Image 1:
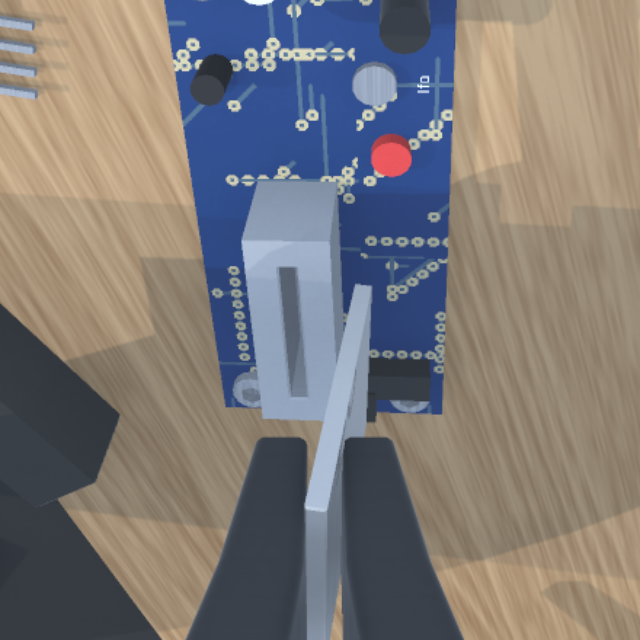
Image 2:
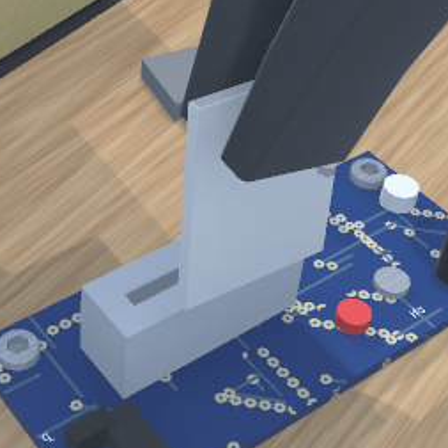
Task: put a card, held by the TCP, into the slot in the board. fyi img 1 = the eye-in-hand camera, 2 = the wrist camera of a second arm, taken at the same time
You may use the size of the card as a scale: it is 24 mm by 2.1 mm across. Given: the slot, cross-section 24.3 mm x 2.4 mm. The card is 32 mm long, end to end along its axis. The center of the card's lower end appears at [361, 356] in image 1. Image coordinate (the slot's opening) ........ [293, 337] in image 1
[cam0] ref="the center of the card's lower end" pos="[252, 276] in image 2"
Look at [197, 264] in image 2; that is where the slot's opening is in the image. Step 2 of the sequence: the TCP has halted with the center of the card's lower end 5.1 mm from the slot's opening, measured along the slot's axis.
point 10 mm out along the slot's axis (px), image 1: [284, 393]
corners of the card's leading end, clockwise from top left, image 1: [355, 283], [372, 285], [366, 423], [351, 421]
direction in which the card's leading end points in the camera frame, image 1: [0.18, -0.44, 0.88]
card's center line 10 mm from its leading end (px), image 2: [258, 219]
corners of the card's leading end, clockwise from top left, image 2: [177, 302], [313, 243], [322, 251], [185, 311]
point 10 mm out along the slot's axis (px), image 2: [202, 215]
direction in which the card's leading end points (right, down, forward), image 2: [-0.03, 0.80, 0.60]
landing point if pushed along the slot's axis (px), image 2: [248, 300]
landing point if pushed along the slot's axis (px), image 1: [362, 329]

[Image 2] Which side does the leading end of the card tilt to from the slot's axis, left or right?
right

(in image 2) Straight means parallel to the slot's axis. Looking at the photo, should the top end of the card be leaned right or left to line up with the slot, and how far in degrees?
Right, 2°

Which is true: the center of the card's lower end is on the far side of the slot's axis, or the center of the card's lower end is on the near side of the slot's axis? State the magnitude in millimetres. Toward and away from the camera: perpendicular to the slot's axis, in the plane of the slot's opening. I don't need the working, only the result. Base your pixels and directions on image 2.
5.7 mm to the near side

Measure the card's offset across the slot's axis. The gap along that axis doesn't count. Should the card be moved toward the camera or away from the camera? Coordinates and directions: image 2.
away from the camera

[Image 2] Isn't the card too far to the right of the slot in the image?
Yes

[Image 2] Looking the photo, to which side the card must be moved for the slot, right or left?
Left

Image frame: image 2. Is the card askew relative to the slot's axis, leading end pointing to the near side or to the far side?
near side

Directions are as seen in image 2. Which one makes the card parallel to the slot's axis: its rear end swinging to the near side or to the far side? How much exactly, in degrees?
6° to the near side

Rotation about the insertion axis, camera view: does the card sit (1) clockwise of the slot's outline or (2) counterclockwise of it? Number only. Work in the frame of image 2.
1

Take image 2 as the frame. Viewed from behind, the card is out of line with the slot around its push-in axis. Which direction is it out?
Clockwise

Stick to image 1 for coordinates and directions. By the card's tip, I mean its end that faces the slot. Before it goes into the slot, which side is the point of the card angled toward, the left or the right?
It's angled toward the right.

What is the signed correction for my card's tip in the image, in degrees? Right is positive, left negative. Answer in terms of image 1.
-6°
